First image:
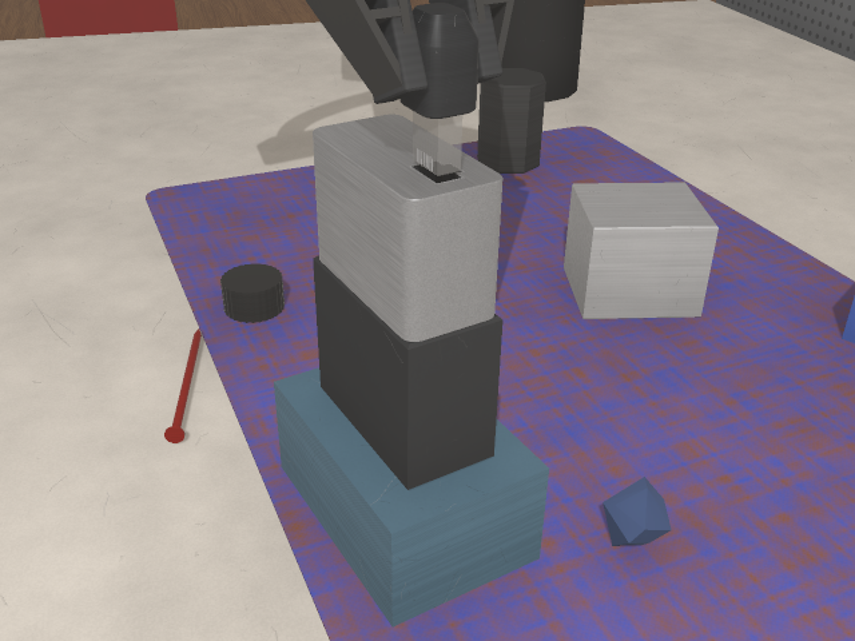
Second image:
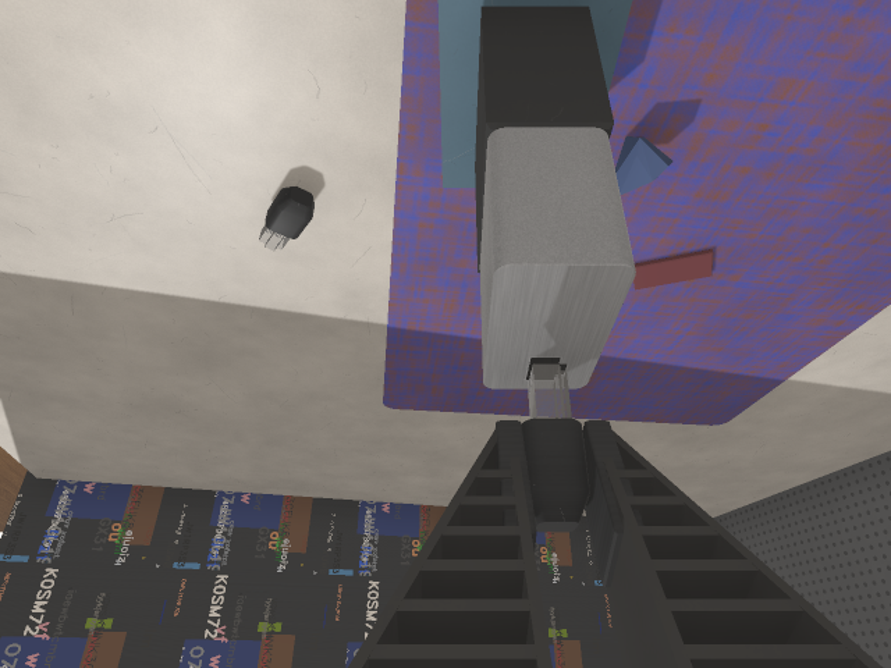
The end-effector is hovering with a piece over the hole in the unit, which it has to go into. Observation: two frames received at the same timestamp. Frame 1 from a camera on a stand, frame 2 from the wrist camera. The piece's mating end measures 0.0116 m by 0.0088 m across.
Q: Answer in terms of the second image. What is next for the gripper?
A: It's lined up and straight, so guide it straight in.

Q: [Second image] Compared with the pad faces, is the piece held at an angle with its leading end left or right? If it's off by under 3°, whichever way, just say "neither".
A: neither
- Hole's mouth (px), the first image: (436, 172)
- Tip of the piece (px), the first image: (436, 166)
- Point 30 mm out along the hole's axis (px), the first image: (438, 48)
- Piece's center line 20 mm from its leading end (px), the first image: (438, 85)
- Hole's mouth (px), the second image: (542, 369)
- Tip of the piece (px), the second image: (543, 374)
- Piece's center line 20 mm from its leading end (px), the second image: (549, 450)
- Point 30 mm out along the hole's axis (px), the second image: (553, 486)
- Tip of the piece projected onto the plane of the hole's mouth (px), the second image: (542, 369)
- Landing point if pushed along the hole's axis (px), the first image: (436, 172)
